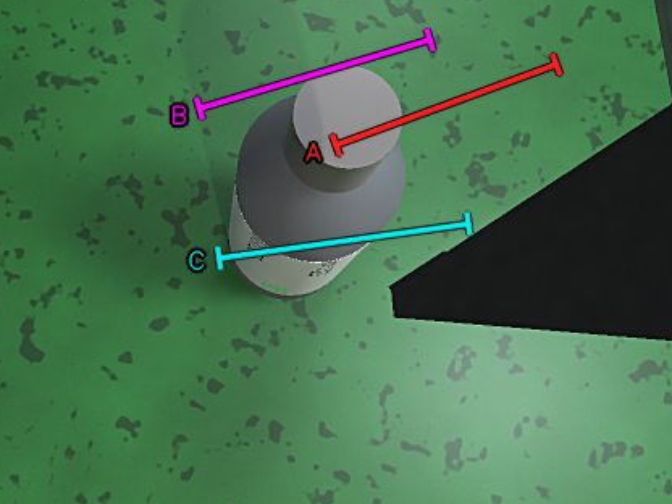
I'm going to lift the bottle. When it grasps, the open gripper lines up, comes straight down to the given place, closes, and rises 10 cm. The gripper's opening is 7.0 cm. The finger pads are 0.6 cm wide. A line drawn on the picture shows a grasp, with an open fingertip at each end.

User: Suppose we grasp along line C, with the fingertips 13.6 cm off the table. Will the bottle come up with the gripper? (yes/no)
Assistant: no
